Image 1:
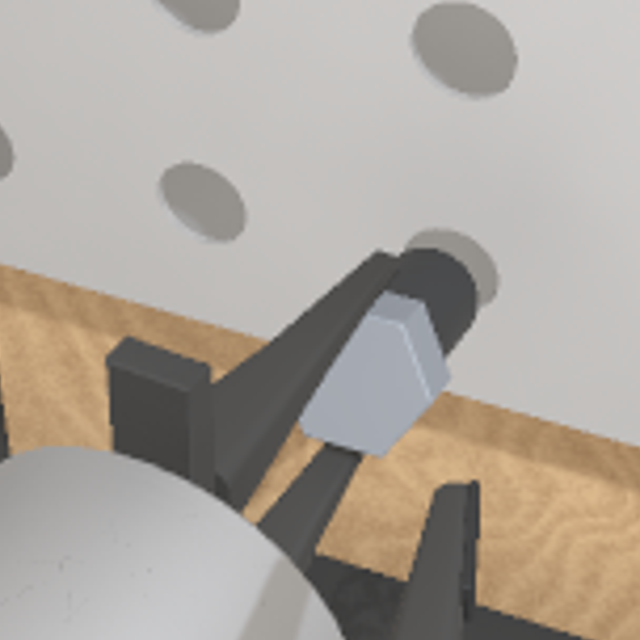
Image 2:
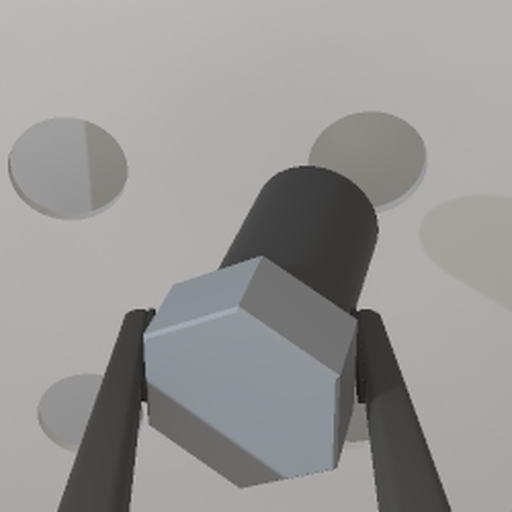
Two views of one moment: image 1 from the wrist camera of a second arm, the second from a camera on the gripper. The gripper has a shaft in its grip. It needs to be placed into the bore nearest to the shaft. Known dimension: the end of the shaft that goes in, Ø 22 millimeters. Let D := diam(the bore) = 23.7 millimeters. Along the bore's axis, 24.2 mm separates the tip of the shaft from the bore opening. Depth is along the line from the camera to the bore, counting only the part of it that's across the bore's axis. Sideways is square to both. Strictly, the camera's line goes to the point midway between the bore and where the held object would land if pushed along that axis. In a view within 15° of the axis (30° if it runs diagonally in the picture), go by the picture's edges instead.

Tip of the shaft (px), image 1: x=428, y=297
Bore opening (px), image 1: x=450, y=270
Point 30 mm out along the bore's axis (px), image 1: x=401, y=354
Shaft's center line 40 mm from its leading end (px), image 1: x=362, y=370
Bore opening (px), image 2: x=367, y=164
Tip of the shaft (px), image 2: x=315, y=221
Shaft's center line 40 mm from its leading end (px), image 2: x=250, y=376
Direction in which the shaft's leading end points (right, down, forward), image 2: [0.31, -0.36, 0.88]
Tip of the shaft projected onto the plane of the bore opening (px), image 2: x=304, y=150
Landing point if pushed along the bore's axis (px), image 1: x=467, y=231
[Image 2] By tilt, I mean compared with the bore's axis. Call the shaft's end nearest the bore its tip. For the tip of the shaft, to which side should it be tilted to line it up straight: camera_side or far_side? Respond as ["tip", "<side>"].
["tip", "camera_side"]
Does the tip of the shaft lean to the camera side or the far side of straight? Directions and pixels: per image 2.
It leans to the far side, by 5°.
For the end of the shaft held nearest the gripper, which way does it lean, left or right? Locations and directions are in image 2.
left
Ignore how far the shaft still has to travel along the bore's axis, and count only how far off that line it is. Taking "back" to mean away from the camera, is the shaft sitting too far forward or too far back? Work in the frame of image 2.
too far forward
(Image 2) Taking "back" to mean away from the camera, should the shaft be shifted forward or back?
back
